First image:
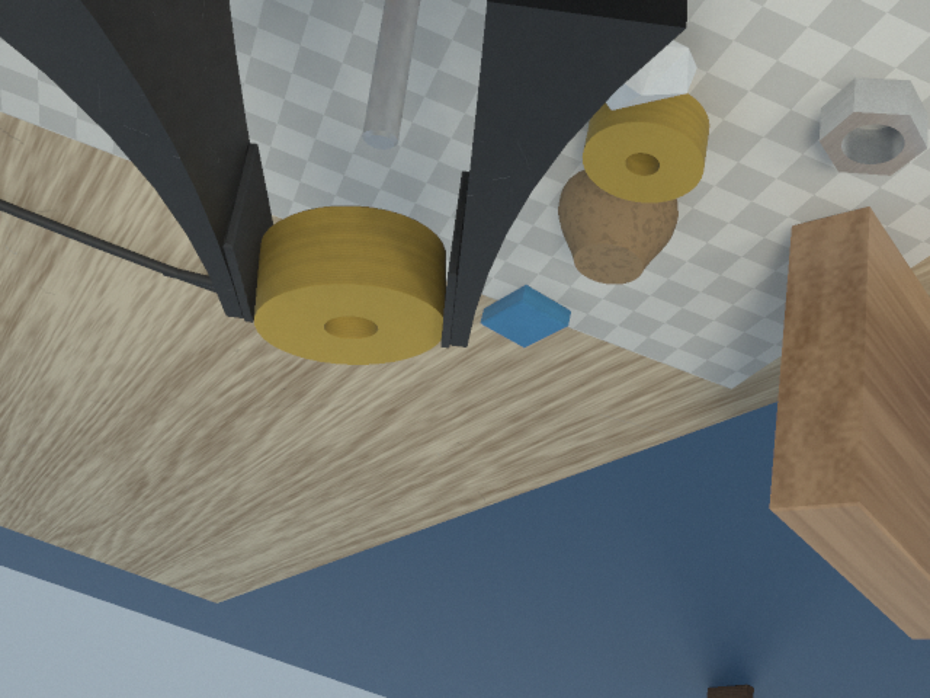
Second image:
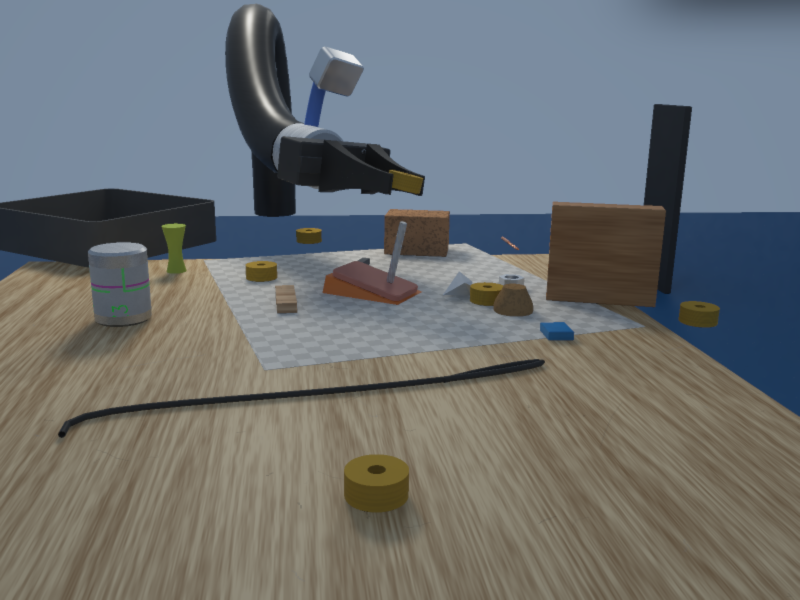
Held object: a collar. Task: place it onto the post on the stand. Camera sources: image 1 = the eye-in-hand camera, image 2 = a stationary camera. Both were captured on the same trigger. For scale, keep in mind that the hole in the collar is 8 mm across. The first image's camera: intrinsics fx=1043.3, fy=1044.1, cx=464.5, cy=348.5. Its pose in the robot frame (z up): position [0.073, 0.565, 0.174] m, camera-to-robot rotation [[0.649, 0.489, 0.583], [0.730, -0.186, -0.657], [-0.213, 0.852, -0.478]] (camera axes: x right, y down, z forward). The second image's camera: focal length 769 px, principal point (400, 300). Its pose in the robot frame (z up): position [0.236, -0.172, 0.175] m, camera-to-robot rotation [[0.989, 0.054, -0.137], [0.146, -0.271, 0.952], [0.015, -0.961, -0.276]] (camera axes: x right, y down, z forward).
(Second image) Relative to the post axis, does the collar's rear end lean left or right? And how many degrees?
Right, 1°
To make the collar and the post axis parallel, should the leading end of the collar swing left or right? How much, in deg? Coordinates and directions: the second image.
Right, 1°
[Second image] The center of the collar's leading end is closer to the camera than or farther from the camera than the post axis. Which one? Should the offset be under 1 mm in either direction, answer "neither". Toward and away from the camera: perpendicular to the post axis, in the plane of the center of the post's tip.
Farther
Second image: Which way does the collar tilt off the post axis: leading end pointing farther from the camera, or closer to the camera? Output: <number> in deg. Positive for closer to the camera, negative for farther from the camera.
+10
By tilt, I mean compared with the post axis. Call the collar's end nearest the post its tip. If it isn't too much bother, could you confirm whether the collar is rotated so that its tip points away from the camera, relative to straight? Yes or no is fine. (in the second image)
No
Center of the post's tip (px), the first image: (379, 142)
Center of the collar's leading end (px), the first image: (354, 253)
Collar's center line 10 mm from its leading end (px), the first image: (351, 312)
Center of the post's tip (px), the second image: (403, 222)
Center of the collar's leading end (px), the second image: (402, 189)
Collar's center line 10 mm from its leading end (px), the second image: (405, 177)
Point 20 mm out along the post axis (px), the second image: (408, 199)
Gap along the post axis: 24.8 mm
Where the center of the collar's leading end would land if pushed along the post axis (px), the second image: (396, 218)
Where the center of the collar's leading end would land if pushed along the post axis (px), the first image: (377, 110)
